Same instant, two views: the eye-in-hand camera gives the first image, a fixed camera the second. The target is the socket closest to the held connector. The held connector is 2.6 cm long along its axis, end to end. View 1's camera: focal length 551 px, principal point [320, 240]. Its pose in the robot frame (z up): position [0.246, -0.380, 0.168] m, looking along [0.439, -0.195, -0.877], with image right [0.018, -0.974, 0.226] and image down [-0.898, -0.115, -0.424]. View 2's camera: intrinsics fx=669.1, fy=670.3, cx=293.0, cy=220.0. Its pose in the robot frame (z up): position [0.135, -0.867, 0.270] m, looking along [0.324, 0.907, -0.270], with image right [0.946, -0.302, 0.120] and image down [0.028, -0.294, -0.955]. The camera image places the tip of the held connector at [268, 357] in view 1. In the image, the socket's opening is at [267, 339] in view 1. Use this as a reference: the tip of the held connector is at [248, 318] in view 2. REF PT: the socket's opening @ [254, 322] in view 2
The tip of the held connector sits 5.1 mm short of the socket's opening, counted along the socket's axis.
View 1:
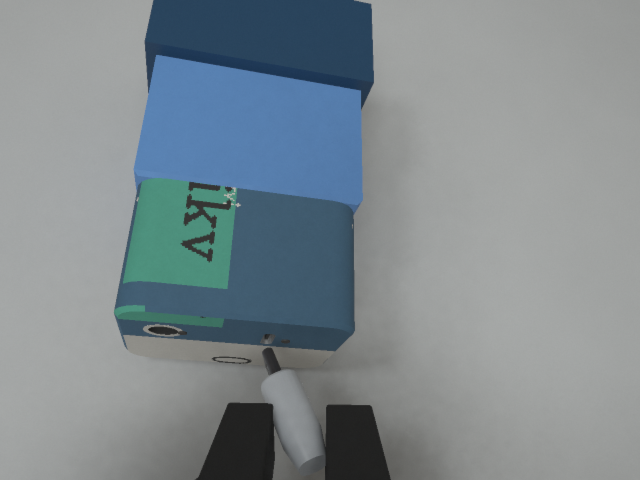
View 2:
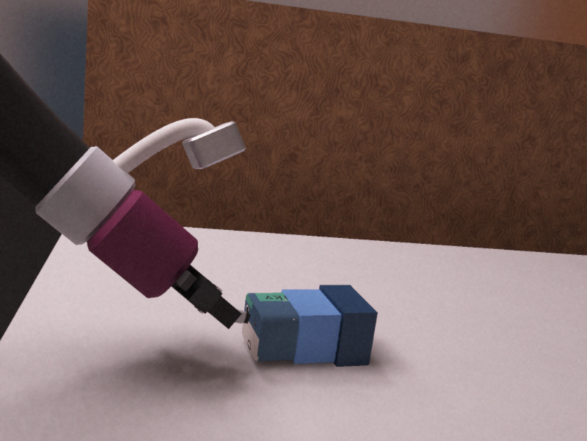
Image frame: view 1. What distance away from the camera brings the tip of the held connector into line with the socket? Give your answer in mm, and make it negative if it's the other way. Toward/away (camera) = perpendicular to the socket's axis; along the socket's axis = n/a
+3.4
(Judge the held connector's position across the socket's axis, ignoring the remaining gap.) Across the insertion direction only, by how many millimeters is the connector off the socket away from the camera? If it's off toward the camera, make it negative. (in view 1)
-3.4 mm
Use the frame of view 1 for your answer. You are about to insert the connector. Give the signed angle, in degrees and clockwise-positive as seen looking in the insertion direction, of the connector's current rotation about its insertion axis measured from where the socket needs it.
-13°
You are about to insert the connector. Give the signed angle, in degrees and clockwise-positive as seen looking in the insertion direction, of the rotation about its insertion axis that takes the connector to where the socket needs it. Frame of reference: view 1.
+13°
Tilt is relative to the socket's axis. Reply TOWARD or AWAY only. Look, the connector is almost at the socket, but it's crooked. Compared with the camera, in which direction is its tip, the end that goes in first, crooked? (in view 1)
AWAY
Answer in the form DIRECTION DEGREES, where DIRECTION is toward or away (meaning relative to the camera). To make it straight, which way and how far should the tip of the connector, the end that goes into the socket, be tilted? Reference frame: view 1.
toward 20
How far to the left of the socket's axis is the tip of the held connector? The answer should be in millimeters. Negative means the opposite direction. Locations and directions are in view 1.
-0.4
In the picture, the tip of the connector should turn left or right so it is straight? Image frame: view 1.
right
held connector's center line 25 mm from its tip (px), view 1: [311, 460]
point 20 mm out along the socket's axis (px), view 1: [262, 429]
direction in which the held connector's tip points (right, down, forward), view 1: [-0.39, -0.66, 0.64]
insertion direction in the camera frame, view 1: [0.02, -0.90, 0.44]
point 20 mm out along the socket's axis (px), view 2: [229, 323]
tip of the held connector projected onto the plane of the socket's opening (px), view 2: [254, 318]
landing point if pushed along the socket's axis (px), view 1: [269, 335]
